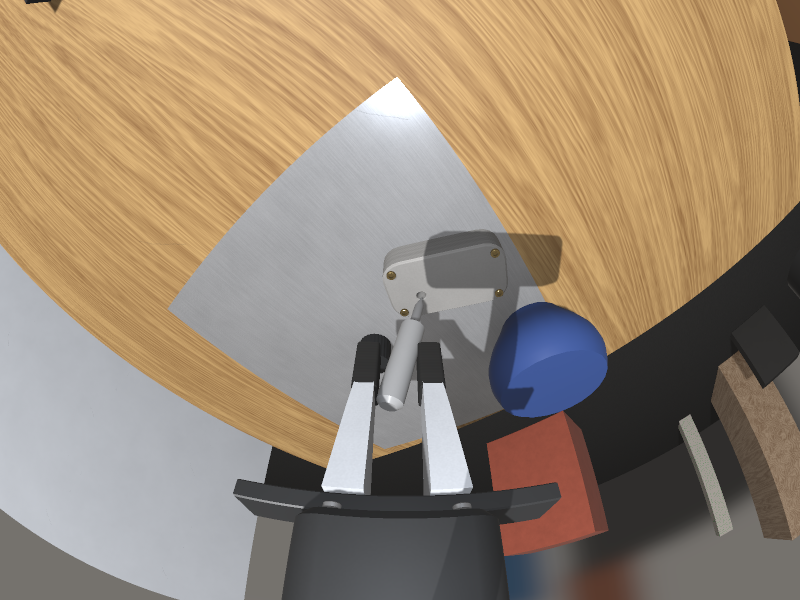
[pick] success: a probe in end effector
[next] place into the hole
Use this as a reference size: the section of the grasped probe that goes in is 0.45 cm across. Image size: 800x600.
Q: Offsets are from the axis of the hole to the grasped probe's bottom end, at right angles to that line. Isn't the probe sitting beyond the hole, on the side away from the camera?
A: Yes
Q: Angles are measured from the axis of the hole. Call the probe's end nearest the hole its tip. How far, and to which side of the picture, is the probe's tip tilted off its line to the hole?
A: 14° to the right
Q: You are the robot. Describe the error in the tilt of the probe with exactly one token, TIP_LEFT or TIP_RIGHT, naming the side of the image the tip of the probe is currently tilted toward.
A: TIP_RIGHT
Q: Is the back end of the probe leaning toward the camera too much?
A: No
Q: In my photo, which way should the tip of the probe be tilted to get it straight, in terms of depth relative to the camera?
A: Away from the camera
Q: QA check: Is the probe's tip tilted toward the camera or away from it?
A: The tip is tilted 2° toward the camera.
